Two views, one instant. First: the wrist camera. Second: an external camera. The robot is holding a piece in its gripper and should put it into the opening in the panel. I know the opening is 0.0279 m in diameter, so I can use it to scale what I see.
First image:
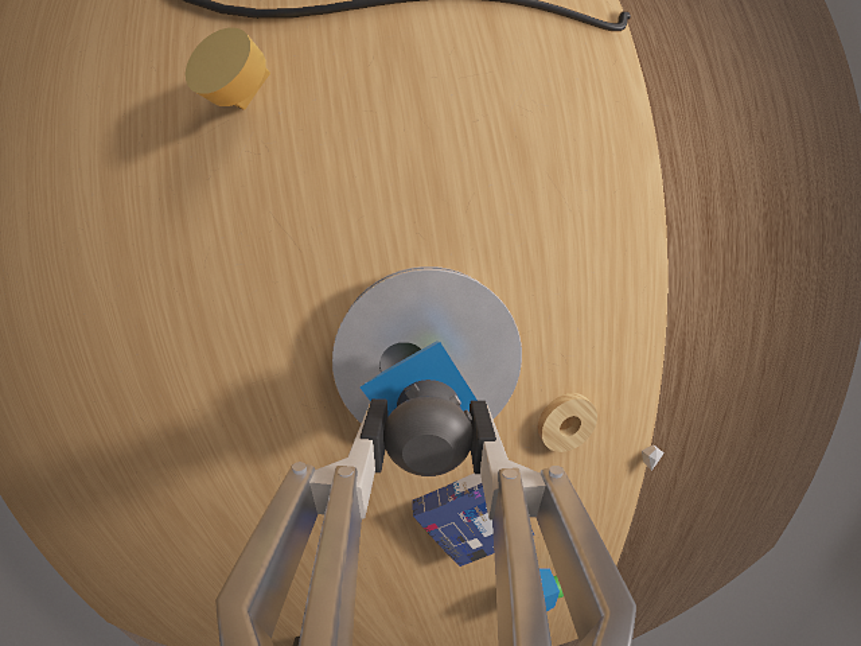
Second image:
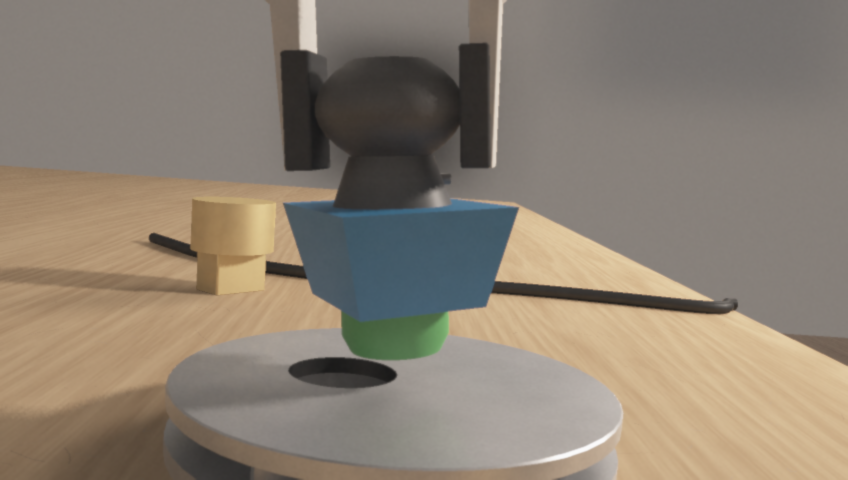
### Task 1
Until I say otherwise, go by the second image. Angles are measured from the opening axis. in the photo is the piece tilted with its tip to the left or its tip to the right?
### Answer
right
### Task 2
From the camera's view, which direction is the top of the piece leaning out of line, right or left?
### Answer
Left
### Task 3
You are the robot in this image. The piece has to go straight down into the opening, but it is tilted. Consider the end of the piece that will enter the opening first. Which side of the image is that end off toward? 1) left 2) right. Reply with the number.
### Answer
2
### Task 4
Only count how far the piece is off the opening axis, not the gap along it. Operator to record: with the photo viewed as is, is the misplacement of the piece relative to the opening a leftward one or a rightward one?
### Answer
Rightward
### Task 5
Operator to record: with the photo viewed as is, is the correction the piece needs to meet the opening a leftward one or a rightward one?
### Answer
Leftward
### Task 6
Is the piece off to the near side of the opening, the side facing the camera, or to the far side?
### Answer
near
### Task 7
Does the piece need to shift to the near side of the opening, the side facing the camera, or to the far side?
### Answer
far
